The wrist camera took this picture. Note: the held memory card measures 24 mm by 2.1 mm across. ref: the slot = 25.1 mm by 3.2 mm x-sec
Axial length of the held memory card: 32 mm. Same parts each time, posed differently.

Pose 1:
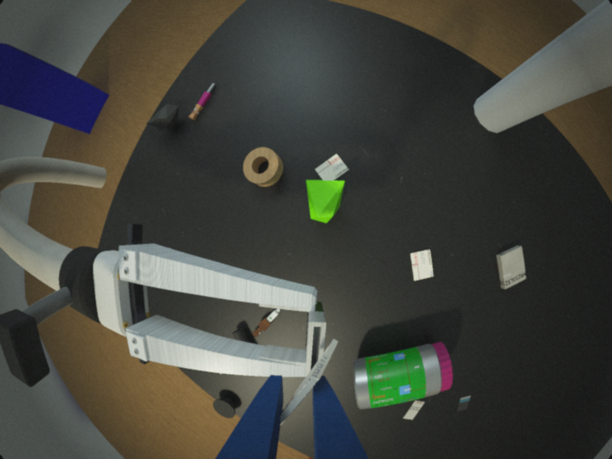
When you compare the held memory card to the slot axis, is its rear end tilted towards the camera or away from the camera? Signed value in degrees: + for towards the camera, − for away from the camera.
+9
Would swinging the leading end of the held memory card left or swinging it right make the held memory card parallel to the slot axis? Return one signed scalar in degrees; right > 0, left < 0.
-16
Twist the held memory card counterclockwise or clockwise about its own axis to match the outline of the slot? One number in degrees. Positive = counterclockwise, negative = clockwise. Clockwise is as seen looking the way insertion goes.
+26
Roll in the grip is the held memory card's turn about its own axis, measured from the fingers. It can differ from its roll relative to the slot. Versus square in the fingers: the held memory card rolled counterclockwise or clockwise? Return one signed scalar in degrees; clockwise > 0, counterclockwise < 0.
+31
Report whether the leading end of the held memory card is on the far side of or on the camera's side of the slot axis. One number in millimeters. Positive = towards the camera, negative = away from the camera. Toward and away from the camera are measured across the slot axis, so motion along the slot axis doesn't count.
+1.1
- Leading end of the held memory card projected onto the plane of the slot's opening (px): [318, 349]

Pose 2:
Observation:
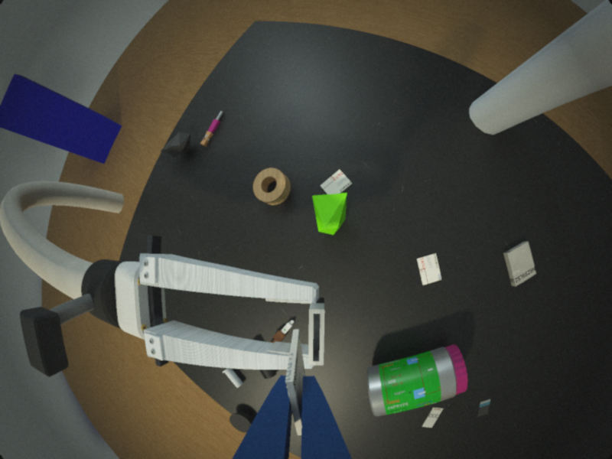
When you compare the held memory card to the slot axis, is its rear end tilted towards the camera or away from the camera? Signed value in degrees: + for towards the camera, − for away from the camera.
-7
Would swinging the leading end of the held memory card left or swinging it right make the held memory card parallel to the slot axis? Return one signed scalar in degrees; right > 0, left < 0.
+4
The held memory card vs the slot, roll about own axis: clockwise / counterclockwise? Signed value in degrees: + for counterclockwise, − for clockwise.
+7
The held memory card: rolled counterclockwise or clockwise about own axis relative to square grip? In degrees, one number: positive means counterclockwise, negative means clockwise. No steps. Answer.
+7
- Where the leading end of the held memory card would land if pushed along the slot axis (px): [304, 338]

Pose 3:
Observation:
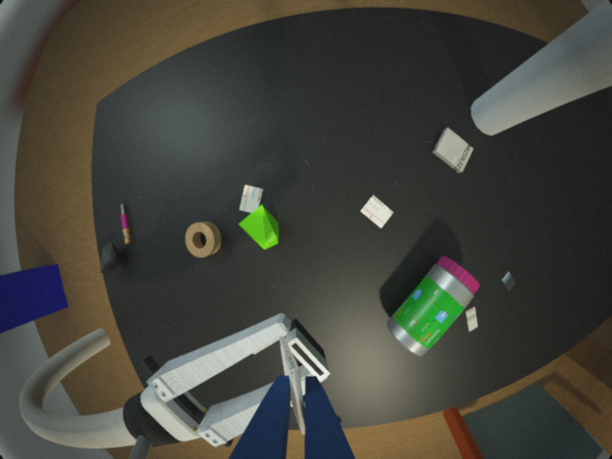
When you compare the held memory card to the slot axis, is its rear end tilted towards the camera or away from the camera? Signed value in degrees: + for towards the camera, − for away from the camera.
+7
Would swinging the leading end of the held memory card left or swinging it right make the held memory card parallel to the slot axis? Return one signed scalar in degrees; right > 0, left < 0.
+9
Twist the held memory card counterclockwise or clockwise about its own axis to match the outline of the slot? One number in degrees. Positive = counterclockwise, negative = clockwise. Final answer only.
+32
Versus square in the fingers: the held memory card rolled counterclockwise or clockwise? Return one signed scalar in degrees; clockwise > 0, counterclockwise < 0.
-7
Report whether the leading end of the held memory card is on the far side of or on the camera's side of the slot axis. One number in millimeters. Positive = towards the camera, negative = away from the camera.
+13.4
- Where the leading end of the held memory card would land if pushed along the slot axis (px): [287, 338]

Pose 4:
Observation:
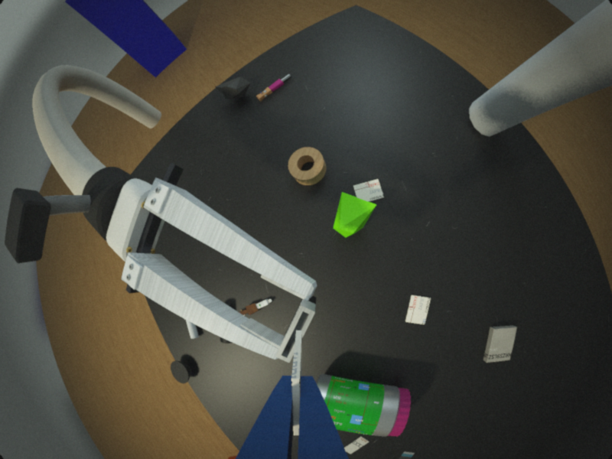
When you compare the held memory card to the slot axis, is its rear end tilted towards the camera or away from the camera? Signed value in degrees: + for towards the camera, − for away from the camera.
-3
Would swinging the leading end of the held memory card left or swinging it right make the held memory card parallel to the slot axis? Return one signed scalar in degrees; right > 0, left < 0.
+5
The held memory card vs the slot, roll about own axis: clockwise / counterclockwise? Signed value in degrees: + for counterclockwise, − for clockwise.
+24
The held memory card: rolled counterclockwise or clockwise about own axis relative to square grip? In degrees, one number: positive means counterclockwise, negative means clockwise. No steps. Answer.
0
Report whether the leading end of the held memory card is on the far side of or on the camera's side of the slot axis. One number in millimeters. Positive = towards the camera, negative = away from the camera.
-2.0
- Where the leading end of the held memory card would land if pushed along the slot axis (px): [302, 341]

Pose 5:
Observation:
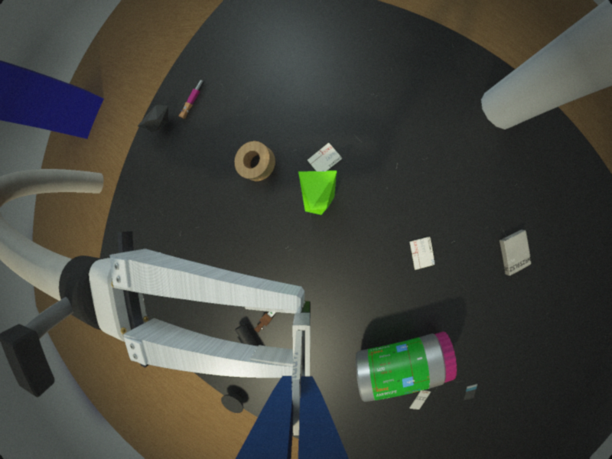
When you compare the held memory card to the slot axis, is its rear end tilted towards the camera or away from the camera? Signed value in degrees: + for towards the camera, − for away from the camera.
+3
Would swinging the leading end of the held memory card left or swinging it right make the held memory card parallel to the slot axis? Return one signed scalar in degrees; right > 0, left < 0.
+1
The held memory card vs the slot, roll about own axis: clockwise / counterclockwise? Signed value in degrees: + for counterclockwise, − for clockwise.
0
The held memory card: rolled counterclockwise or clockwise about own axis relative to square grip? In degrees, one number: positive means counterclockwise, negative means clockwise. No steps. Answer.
0
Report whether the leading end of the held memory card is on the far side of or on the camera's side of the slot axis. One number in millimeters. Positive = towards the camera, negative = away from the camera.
+4.2
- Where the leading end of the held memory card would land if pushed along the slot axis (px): [300, 346]

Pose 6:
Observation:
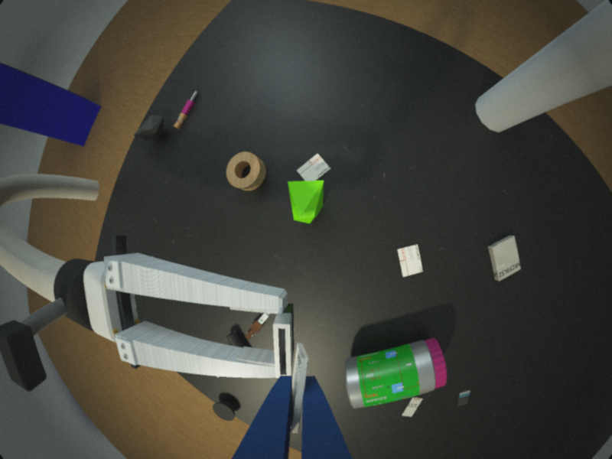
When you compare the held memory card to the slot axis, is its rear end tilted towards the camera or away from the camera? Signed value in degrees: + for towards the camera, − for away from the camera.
+20
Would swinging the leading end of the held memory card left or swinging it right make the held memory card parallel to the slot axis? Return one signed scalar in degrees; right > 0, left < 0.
+1
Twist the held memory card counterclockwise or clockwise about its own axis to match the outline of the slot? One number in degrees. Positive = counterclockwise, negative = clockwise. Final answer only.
+8
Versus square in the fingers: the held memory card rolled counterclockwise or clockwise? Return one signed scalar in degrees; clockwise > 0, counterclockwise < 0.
+7
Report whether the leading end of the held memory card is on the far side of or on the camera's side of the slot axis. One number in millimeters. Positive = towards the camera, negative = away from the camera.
-0.9
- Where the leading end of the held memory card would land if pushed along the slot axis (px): [297, 356]

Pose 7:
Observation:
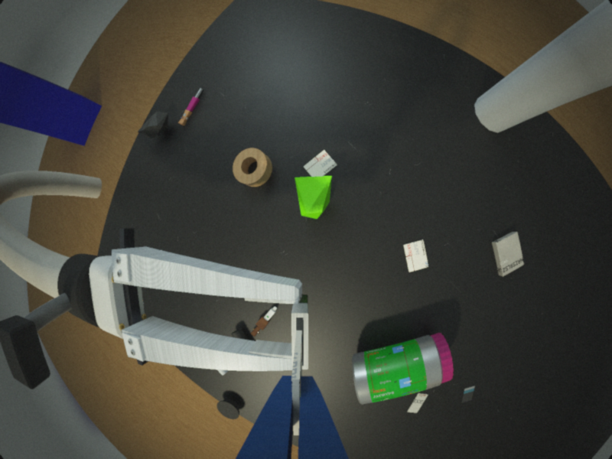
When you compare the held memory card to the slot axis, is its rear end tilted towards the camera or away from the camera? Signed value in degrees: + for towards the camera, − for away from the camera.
0
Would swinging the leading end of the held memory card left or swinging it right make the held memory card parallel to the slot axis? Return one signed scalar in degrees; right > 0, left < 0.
0
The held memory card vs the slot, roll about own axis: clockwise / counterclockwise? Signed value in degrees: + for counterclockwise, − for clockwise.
0
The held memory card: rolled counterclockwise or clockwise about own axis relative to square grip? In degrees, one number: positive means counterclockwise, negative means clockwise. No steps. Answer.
0
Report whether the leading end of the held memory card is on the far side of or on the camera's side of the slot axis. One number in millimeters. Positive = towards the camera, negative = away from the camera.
0.0
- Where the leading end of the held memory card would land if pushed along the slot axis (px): [299, 343]

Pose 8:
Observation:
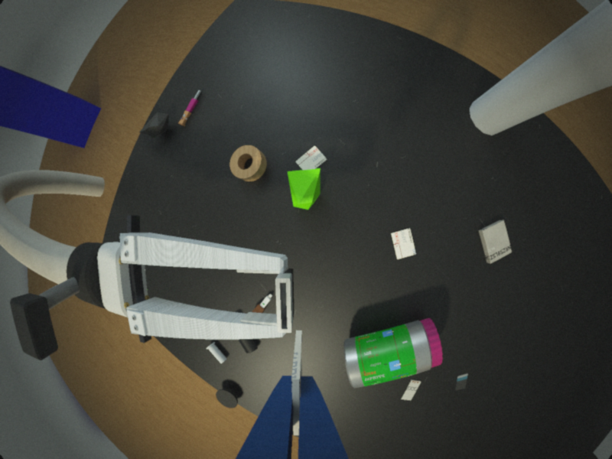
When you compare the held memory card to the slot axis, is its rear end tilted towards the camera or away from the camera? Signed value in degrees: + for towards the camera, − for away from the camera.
0
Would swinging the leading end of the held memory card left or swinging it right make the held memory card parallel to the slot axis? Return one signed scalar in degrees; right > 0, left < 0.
0
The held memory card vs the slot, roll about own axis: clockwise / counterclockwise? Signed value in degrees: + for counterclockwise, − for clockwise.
-1
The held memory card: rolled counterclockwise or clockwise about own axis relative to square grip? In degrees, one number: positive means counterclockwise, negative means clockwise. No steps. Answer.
0
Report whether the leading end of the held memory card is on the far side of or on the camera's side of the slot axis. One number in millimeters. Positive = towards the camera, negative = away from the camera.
-10.1
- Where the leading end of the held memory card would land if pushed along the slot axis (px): [300, 327]
